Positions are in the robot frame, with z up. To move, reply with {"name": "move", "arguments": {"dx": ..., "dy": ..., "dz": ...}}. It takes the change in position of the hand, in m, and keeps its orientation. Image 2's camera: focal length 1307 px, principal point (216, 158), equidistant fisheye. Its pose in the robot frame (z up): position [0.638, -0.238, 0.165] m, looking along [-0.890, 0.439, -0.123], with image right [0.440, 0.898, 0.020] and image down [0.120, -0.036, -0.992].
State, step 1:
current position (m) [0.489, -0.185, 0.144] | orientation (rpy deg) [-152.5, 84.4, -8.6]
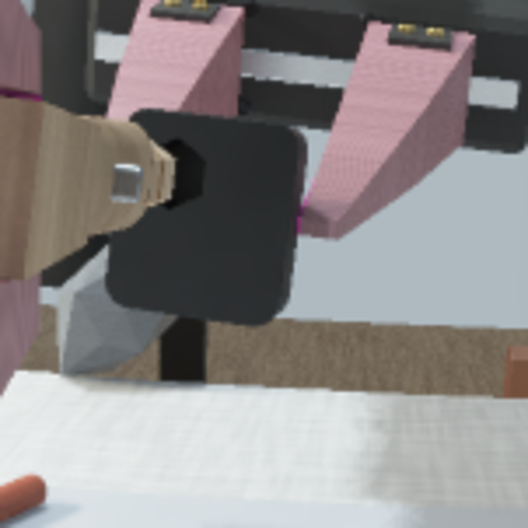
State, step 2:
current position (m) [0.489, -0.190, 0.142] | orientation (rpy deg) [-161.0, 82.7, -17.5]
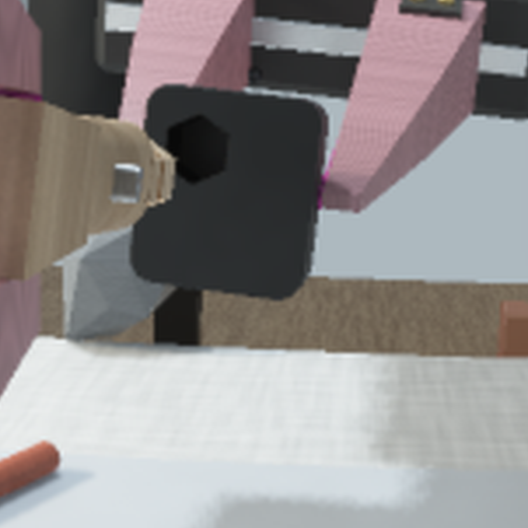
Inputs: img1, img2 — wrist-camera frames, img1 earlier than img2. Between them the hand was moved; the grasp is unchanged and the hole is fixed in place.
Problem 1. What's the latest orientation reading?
[-161.0, 82.7, -17.5]
